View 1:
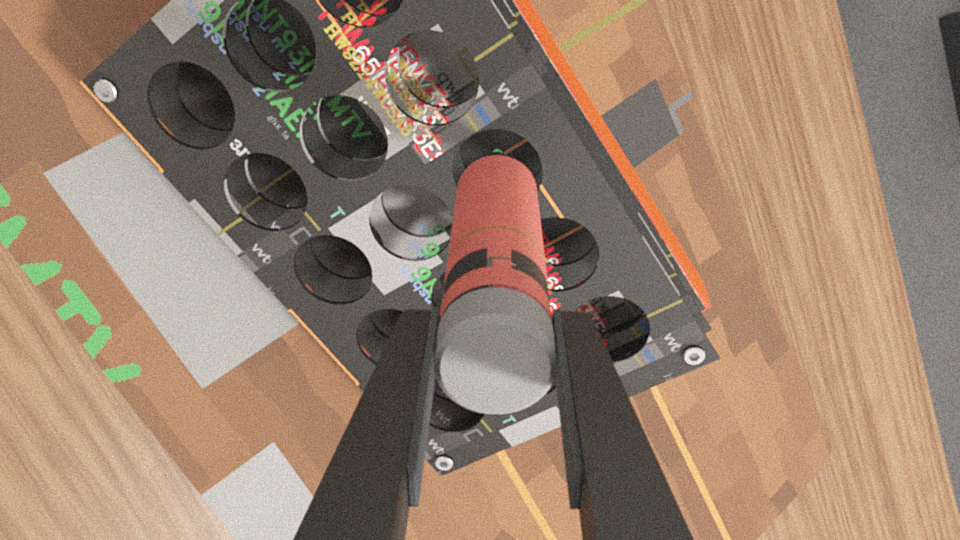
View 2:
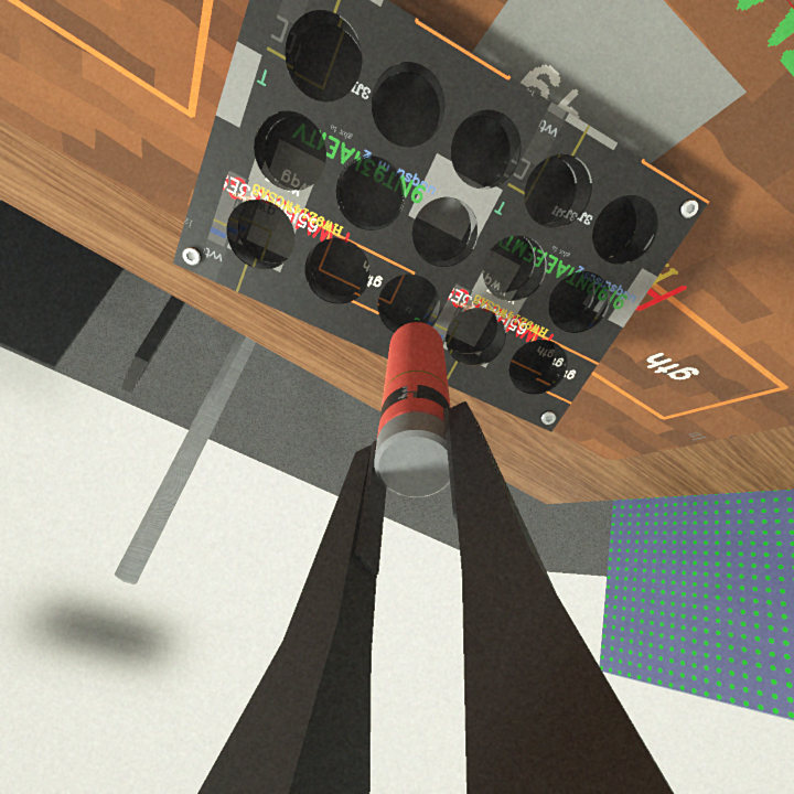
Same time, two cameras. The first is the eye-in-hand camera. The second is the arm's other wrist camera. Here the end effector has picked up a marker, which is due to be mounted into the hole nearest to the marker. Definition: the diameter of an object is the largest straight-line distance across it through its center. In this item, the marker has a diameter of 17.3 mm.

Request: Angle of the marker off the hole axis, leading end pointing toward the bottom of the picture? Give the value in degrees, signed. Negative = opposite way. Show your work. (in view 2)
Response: Leading end at (416, 320)
50 mm back along its center line: (416, 380)
If it were straight, that would be at (427, 367)
The difference has a component of 12.5 px toward the bottom of the picture
At about 3.35 px/mm, that's 12.5 / 3.35 = 3.7 mm
Its back end leans asin(3.7 / 50) = 4° that way, so its leading end points toward the top of the picture
=> -4
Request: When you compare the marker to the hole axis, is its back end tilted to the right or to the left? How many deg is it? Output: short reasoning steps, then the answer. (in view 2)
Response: Leading end at (416, 320)
50 mm back along its center line: (416, 380)
If it were straight, that would be at (427, 367)
The difference has a component of 11.3 px to the left
At about 3.59 px/mm, that's 11.3 / 3.59 = 3.1 mm
Its back end leans asin(3.1 / 50) = 4° that way, so its leading end points to the right
=> left, 4 degrees
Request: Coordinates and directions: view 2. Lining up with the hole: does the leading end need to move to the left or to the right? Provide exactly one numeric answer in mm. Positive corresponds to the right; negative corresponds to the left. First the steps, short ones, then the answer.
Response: Leading end at (416, 320), hole at (409, 305)
Gap along the axis ≈ 1.1 mm
Pushed straight in, it lands at (416, 319)
Its miss has a component of 7.6 px to the right
Scale that way ≈ 2.69 px/mm
Offset = 7.6 / 2.69 = 2.8 mm
=> -2.8
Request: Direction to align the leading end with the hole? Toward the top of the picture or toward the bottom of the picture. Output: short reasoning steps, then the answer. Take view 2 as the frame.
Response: Leading end at (416, 320), hole at (409, 305)
Gap along the axis ≈ 1.1 mm
Pushed straight in, it lands at (416, 319)
Its miss has a component of 13.5 px toward the bottom of the picture
Scale that way ≈ 2.66 px/mm
Offset = 13.5 / 2.66 = 5.1 mm
=> up
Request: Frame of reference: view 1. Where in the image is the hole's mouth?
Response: (497, 172)
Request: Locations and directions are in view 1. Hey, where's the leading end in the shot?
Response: (497, 152)
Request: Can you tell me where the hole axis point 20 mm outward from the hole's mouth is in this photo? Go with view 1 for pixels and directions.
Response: (489, 206)
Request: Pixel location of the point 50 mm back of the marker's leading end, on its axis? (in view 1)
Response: (496, 241)
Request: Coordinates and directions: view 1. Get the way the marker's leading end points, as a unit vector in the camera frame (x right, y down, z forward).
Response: [0.02, -0.48, 0.88]
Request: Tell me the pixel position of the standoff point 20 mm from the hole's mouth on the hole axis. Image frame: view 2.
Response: (411, 320)
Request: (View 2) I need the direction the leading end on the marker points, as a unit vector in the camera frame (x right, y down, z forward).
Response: [0.02, -0.48, 0.88]
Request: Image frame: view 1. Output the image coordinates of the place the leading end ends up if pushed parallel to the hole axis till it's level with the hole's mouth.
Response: (497, 150)
